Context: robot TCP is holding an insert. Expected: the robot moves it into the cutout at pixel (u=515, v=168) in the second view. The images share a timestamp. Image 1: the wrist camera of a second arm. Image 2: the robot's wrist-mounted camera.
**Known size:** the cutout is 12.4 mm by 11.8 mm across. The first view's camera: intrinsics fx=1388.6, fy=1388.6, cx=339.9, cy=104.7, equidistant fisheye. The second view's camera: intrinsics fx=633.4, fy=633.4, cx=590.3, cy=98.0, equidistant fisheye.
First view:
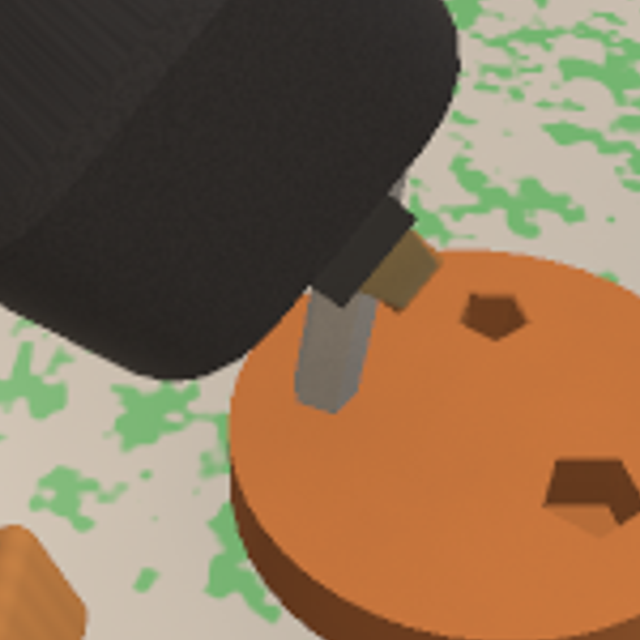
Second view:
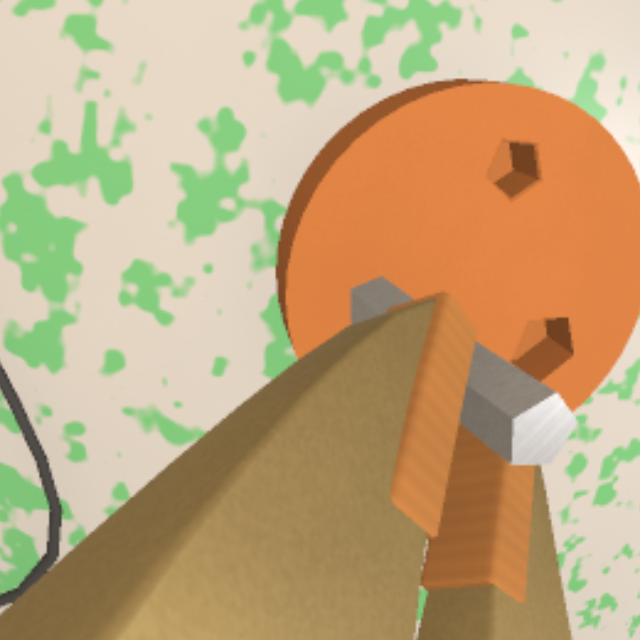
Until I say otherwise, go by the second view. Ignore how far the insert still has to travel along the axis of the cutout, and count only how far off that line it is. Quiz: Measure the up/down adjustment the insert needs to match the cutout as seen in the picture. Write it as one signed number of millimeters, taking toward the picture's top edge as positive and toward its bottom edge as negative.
+20.7 mm
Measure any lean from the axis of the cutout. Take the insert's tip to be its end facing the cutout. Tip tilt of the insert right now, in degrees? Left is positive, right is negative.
+7°
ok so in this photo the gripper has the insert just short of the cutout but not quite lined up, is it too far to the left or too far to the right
too far to the left
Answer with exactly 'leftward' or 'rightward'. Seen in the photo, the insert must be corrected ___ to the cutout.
rightward
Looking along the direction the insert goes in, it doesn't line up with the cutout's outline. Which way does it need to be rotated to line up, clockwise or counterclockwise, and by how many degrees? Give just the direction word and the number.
clockwise 21
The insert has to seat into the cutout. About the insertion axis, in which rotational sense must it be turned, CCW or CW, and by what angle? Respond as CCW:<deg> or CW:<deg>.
CW:21
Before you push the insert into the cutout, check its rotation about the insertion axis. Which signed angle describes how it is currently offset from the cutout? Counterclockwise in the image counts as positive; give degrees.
+21°
